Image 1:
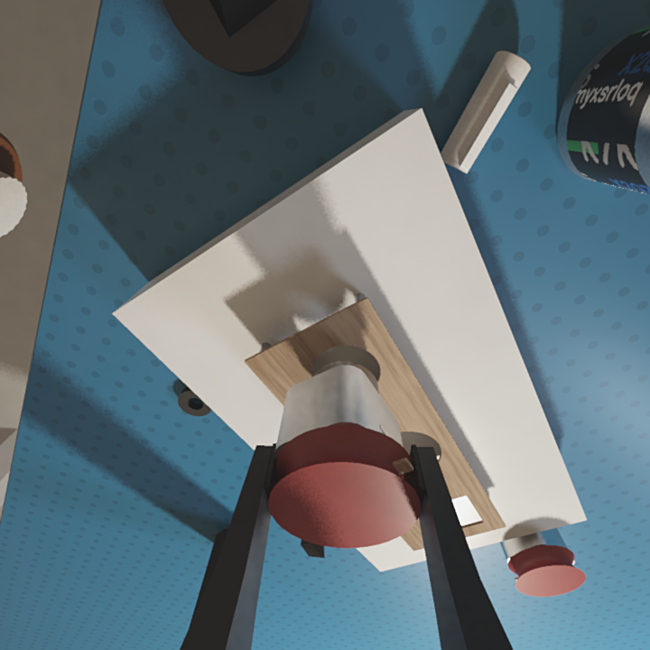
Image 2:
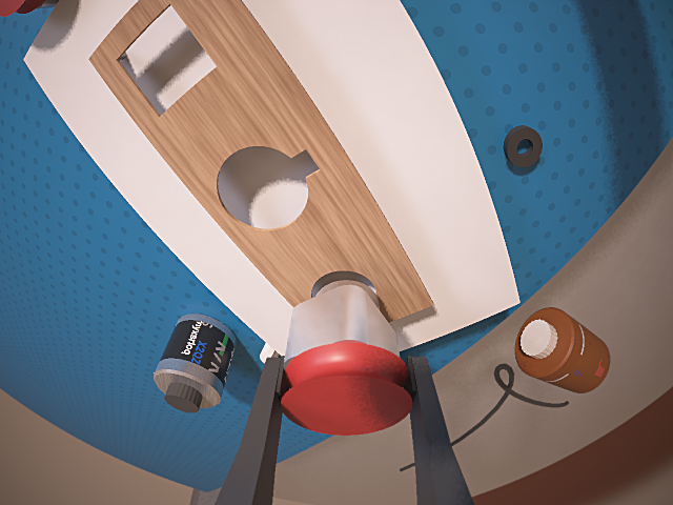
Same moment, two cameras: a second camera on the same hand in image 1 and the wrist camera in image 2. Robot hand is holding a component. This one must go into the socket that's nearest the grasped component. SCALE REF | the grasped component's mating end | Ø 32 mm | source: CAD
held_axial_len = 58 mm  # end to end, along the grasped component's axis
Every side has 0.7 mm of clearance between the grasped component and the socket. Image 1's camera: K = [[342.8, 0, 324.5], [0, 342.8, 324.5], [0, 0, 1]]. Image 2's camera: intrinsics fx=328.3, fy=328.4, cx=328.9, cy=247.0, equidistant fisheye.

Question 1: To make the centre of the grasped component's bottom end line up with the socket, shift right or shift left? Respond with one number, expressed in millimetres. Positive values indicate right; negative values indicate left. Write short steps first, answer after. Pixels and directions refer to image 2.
Tip at (346, 303), socket at (343, 295)
Gap along the axis ≈ 7.4 mm
Pushed straight in, it lands at (346, 293)
Its miss has a component of 2.4 px right
Scale that way ≈ 1.97 px/mm
Offset = 2.4 / 1.97 = 1.2 mm
=> -1.2

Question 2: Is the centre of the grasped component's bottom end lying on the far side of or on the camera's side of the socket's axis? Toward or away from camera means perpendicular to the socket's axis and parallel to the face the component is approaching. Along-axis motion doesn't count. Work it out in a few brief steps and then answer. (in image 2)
Image 2: tip at (346, 303), socket at (343, 295)
Image 1: tip at (343, 387), socket at (345, 374)
Let g be the gap along the axis, d the offset away from image 2's camera, and s the offset to the right in image 2
s ≈ 1.2 mm
In image 2 it looks 3.8 mm out along the axis: 0.69 g + 0.72 d = 3.8
In image 1 it looks 6.0 mm out along the axis: 0.63 g - 0.78 d - 0.03 s = 6.0
Solving: g = 7.4 mm, d = -1.8 mm
=> camera's side

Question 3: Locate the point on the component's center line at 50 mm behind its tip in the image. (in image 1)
(343, 486)

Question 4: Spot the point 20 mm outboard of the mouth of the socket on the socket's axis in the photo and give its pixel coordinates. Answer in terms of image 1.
(346, 403)

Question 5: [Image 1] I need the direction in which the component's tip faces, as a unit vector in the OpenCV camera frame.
[0.05, -0.53, 0.85]

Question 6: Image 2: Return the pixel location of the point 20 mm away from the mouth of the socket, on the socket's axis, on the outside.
(343, 325)

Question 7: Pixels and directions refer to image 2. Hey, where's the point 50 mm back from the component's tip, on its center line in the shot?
(346, 392)

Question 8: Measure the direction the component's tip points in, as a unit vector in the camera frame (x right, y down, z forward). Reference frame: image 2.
[0.03, -0.56, 0.83]

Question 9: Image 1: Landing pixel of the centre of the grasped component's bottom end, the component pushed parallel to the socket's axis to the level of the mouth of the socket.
(343, 376)

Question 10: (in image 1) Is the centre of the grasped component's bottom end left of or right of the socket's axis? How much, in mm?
left, 1.3 mm

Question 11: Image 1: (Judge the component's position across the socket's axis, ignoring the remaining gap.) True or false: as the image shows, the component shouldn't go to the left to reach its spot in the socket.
True
